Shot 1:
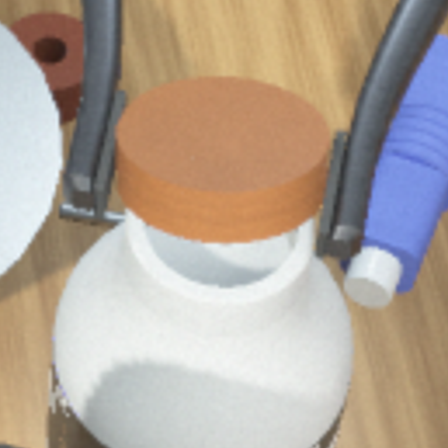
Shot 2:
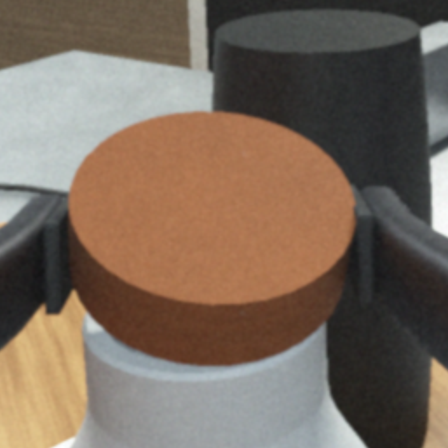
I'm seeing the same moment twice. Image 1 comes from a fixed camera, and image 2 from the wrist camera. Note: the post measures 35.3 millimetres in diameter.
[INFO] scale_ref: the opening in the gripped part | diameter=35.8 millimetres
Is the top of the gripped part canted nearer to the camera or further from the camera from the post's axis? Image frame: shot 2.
Nearer
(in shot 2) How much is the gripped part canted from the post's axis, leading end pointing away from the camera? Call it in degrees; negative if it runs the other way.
20
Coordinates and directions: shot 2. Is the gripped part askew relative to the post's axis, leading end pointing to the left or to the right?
Left
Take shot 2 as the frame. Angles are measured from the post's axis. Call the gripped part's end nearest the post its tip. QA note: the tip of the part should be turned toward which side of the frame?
Right
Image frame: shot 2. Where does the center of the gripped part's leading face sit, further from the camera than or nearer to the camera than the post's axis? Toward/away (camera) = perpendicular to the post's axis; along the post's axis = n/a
Nearer
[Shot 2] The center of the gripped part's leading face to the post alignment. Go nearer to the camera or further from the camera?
Further
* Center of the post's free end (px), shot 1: [220, 222]
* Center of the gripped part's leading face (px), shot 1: [221, 183]
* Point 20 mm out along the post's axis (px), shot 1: [229, 159]
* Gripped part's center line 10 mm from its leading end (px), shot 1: [222, 138]
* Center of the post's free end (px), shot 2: [204, 309]
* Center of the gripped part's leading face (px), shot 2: [208, 256]
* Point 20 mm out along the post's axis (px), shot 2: [198, 179]
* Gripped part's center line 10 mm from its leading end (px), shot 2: [213, 203]
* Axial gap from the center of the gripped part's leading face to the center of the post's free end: 9.2 mm
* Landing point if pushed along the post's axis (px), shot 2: [211, 316]
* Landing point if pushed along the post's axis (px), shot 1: [217, 212]
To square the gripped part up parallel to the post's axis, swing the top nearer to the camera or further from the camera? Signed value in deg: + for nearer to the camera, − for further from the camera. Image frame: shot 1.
20
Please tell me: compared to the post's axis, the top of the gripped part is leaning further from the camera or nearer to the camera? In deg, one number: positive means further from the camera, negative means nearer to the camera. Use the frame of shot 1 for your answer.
20
